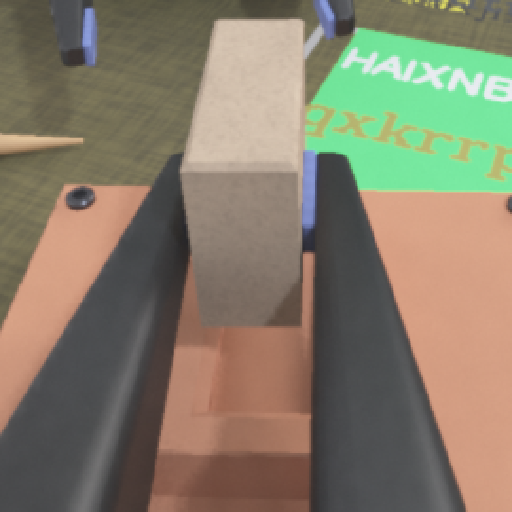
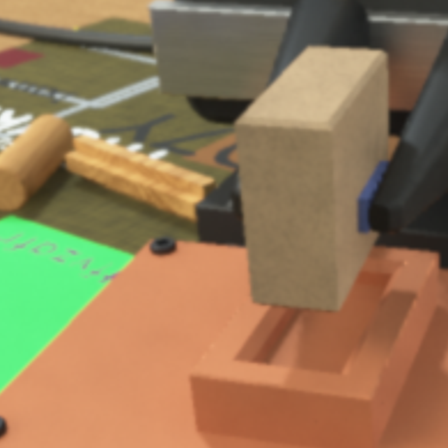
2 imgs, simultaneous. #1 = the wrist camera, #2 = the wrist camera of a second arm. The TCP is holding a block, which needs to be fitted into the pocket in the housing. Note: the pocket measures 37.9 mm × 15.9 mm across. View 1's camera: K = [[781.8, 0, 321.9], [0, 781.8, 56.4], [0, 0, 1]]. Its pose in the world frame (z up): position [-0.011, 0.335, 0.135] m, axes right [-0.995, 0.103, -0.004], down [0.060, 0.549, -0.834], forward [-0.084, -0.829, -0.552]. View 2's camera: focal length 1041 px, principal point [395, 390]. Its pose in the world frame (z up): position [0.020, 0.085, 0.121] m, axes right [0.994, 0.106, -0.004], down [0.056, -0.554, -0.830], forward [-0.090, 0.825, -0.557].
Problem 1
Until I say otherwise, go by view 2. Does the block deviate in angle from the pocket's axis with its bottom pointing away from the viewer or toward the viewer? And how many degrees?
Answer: Away, 1 deg

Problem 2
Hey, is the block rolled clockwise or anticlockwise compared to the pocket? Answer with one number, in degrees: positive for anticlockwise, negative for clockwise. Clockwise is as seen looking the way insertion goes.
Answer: 1

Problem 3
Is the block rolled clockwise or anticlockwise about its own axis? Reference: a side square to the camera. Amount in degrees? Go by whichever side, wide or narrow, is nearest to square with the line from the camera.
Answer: Clockwise, 17 deg

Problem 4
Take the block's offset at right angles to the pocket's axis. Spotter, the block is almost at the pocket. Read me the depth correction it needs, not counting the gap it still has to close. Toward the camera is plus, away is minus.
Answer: -3.7 mm

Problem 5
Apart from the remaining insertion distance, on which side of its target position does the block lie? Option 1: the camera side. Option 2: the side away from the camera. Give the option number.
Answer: 1
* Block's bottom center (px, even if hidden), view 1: [260, 237]
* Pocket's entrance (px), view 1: [270, 300]
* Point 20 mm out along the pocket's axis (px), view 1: [265, 214]
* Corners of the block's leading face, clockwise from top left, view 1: [232, 166], [302, 166], [296, 326], [208, 325]
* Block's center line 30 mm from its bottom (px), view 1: [250, 86]
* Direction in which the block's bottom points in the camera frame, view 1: [0.00, 0.84, 0.54]
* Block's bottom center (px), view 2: [325, 259]
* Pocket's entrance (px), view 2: [325, 307]
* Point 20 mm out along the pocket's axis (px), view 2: [321, 204]
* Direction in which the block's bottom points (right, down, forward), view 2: [0.01, 0.82, 0.57]
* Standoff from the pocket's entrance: 11.4 mm
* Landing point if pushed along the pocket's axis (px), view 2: [328, 316]
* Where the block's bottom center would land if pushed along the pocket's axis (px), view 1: [263, 284]
